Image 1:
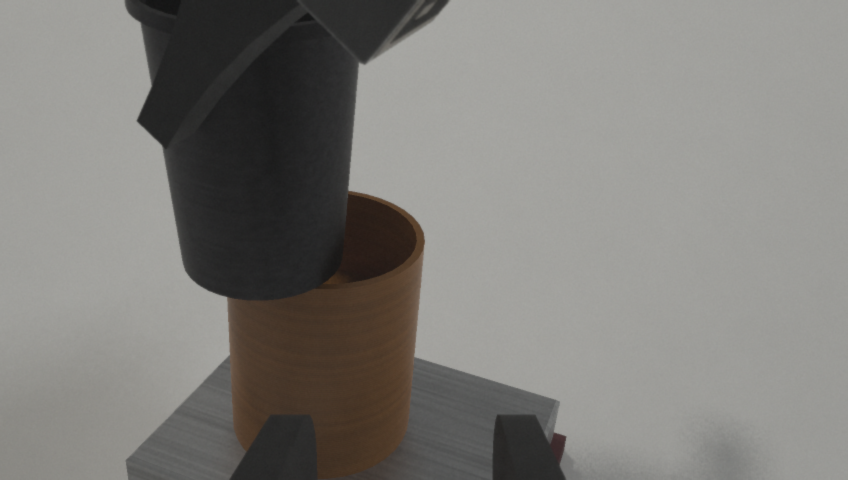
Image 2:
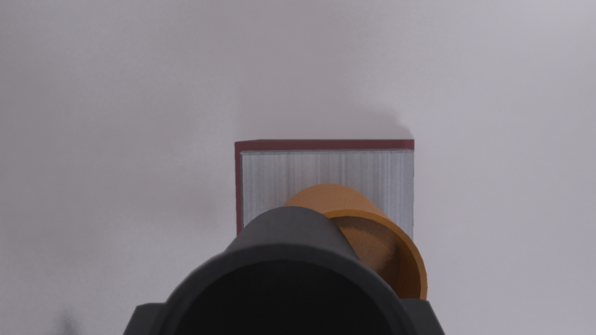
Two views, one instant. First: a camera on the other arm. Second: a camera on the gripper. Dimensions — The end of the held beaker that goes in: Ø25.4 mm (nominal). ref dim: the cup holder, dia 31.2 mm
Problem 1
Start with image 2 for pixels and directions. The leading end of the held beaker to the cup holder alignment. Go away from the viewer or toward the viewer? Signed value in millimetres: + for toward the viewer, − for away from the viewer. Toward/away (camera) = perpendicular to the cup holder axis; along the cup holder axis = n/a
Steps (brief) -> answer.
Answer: Image 2: tip at (291,266), cup holder at (346,289)
Image 1: tip at (264,253), cup holder at (325,233)
Let g be the gap along the axis, d the offset away from image 2's camera, and s the offset to the right in image 2
s ≈ -10.0 mm
In image 2 it looks -8.1 mm out along the axis: 0.36 g + 0.92 d + 0.13 s = -8.1
In image 1 it looks -3.4 mm out along the axis: 0.87 g - 0.12 d + 0.49 s = -3.4
Solving: g = 0.7 mm, d = -7.7 mm
Answer: -7.7
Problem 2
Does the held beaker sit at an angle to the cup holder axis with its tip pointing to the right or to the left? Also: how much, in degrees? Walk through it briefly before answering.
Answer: Tip at (291,266)
30 mm back along its center line: (286,332)
If it were straight, that would be at (295,331)
The difference has a component of 9.0 px to the left
At about 7.05 px/mm, that's 9.0 / 7.05 = 1.3 mm
Its rear end leans asin(1.3 / 30) = 2° that way, so its tip points to the right
Answer: right, 2°
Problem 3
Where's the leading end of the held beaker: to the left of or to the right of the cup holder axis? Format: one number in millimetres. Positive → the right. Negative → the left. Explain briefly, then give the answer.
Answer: Tip at (291,266), cup holder at (346,289)
Gap along the axis ≈ 0.7 mm
Pushed straight in, it lands at (291,265)
Its miss has a component of 48.3 px to the left
Scale that way ≈ 4.81 px/mm
Offset = 48.3 / 4.81 = 10.0 mm
Answer: -10.0
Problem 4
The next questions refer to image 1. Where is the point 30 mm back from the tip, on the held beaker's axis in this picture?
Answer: (256,77)
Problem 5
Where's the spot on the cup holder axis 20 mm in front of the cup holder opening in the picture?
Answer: (328,125)
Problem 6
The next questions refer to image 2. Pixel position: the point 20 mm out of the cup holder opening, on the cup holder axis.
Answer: (363,331)
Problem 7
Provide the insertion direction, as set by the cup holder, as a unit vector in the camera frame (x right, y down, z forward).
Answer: [-0.03, -0.09, 0.99]
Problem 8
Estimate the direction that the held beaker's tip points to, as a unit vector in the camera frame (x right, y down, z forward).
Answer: [0.01, -0.10, 0.99]
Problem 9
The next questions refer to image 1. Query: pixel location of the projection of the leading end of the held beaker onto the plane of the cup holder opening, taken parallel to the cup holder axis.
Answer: (264,257)
